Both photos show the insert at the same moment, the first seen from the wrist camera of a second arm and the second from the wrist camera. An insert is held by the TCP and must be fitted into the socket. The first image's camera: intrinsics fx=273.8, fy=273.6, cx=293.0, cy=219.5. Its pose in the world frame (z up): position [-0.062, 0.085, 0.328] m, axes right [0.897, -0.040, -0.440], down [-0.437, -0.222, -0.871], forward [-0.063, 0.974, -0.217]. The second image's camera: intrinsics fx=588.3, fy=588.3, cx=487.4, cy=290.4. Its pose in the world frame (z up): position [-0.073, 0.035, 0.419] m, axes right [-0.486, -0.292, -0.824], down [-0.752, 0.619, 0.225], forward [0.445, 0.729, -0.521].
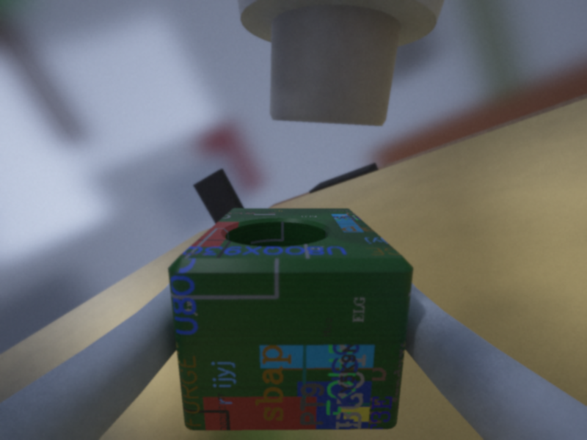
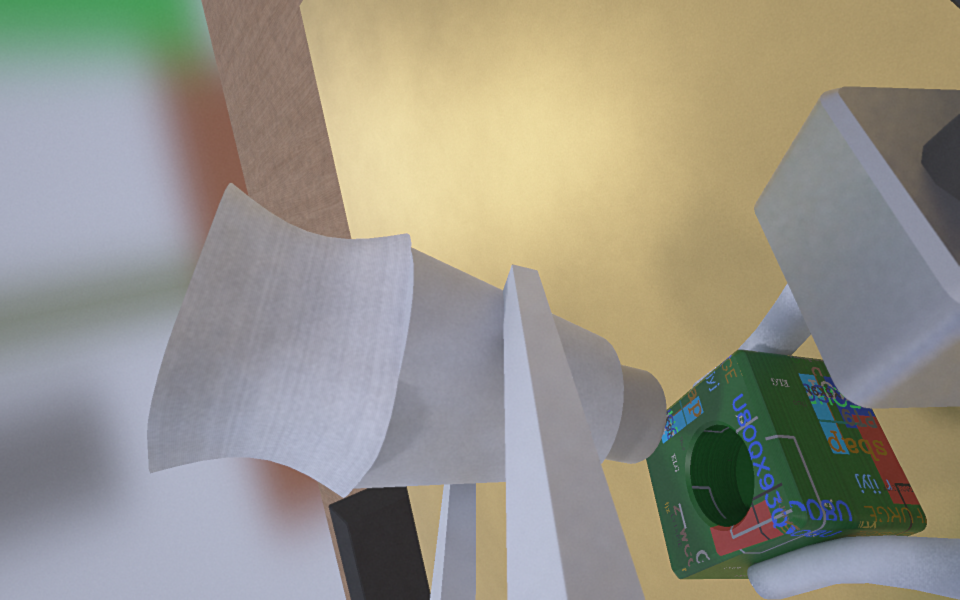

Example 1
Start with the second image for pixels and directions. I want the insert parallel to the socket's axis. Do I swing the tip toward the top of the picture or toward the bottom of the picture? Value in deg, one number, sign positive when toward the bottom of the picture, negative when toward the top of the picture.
-6
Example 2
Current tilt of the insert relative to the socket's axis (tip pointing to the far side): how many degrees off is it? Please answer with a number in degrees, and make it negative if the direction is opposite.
5
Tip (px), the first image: x=326, y=123
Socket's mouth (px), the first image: x=276, y=229
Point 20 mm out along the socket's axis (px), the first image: x=275, y=135
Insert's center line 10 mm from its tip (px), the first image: x=331, y=60
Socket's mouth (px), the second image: x=716, y=474
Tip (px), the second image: x=637, y=416
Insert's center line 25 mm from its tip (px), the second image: x=537, y=395
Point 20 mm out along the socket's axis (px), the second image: x=639, y=470
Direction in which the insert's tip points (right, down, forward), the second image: [0.91, 0.24, 0.33]
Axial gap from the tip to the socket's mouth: 21.7 mm
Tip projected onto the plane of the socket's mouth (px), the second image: x=720, y=423
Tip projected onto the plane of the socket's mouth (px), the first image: x=323, y=238
